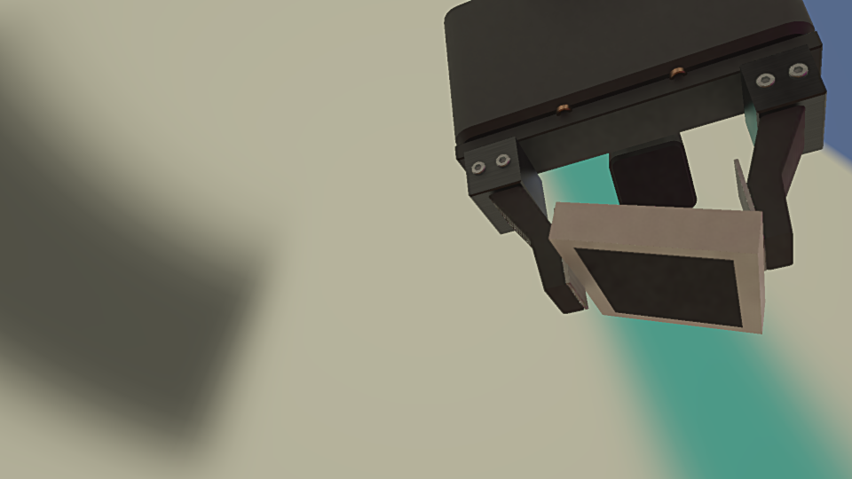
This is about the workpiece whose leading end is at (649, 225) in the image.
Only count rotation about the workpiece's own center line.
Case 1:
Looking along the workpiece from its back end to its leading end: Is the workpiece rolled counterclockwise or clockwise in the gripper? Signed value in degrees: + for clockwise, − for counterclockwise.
-19.7
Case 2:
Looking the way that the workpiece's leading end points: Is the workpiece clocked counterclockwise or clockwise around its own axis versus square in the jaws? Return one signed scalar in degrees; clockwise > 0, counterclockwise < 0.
-19.7
